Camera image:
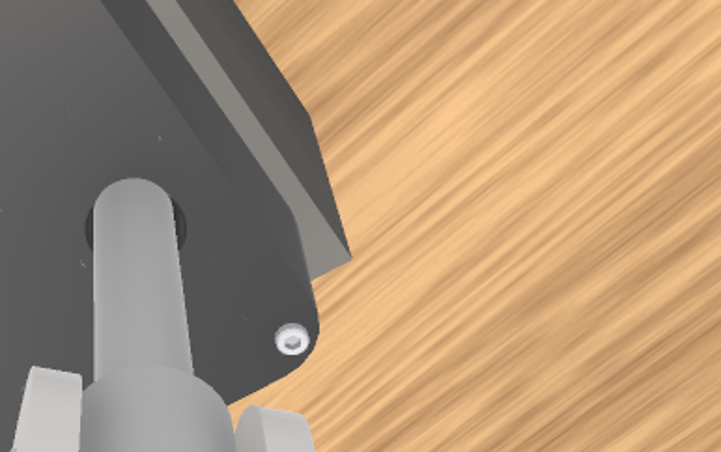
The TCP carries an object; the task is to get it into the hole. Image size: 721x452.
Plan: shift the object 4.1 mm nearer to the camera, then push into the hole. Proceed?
Not yet. That move goes the wrong way. Move the object 4.1 mm further from the camera. Then push it straight in.
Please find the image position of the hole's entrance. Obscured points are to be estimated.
(135, 229)
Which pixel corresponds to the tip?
(132, 209)
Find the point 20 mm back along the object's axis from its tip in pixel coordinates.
(138, 295)
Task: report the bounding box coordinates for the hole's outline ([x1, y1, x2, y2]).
[88, 188, 183, 269]
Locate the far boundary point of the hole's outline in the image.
(136, 269)
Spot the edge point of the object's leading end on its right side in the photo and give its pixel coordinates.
(164, 209)
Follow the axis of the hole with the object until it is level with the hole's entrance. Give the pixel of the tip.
(132, 203)
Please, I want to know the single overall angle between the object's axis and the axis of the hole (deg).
2
